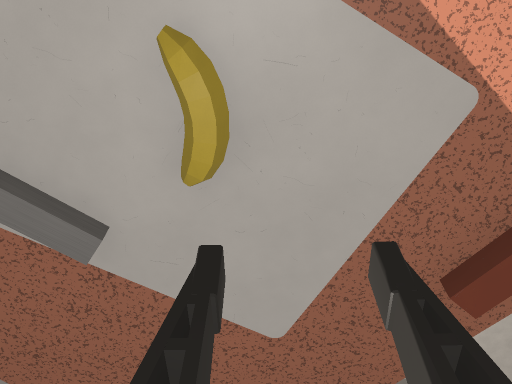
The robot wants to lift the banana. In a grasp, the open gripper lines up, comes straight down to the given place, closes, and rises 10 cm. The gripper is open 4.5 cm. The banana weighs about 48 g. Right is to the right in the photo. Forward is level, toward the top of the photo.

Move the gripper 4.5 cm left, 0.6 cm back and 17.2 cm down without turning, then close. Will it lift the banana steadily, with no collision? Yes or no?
Yes

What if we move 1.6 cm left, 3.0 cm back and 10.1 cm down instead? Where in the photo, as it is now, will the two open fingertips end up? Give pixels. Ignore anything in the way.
(209, 190) and (291, 188)

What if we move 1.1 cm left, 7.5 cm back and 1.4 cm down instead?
(207, 383) and (313, 381)

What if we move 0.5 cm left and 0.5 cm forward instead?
(206, 251) and (353, 248)

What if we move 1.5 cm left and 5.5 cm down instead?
(196, 180) and (303, 178)
